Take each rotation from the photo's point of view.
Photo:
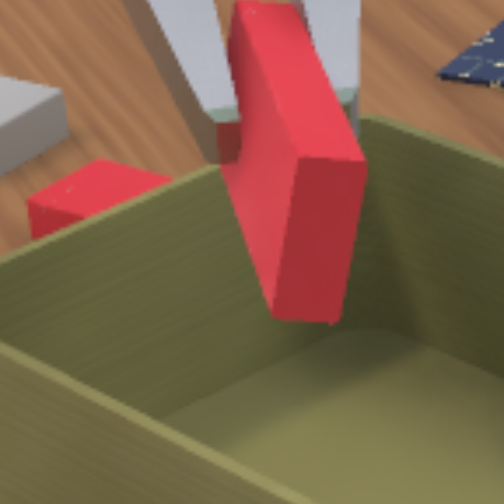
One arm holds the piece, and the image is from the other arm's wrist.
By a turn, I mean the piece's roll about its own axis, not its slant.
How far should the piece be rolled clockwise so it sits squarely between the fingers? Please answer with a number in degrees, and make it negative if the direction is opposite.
-15
